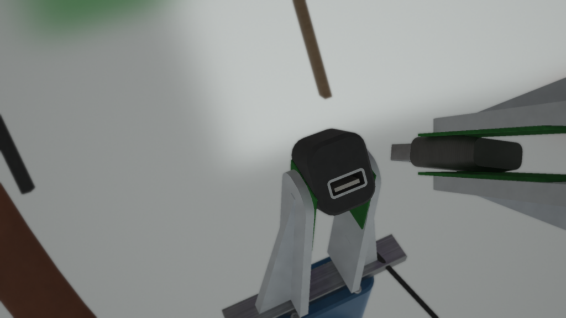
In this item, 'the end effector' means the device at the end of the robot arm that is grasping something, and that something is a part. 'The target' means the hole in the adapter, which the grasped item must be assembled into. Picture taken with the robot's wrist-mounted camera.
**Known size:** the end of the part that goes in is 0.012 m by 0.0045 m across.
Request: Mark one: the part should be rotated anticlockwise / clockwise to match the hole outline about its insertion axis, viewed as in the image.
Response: anticlockwise
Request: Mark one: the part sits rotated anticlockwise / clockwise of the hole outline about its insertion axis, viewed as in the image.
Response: clockwise
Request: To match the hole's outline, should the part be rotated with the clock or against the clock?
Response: against
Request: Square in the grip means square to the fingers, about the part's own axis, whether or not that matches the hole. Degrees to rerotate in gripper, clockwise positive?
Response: -6°
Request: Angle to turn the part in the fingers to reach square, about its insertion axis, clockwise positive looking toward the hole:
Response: -6°
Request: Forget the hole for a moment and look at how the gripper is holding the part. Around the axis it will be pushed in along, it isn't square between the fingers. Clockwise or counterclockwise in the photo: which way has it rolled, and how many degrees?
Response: clockwise, 6 degrees
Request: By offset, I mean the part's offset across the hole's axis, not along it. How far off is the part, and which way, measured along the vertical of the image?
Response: 14 mm toward the top
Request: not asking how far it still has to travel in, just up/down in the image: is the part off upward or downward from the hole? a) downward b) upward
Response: b
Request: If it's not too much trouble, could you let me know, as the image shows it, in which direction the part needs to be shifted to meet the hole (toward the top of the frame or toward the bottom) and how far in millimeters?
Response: Toward the bottom of the frame, 14 mm
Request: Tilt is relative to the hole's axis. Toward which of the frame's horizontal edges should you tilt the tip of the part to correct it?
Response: Toward the top edge
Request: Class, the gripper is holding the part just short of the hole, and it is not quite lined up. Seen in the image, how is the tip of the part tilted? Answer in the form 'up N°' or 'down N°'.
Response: down 8°
